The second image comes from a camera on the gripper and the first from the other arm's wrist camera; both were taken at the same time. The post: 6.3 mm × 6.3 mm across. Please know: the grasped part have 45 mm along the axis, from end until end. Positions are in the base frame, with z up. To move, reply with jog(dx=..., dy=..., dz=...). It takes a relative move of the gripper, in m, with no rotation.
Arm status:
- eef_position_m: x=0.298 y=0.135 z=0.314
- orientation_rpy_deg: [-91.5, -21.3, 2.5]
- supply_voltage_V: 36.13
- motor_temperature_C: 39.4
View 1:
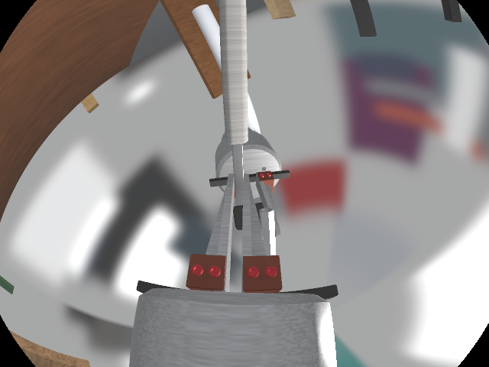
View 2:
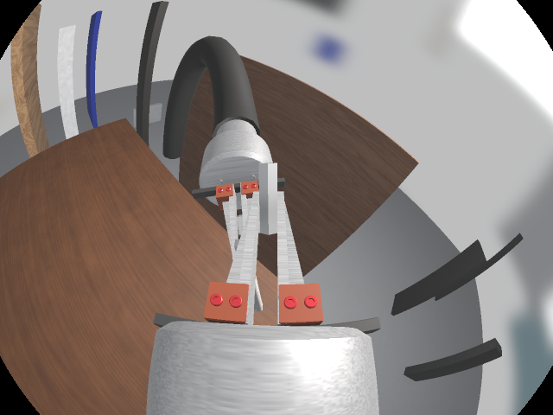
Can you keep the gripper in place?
jog(dx=0.000, dy=0.000, dz=0.000)
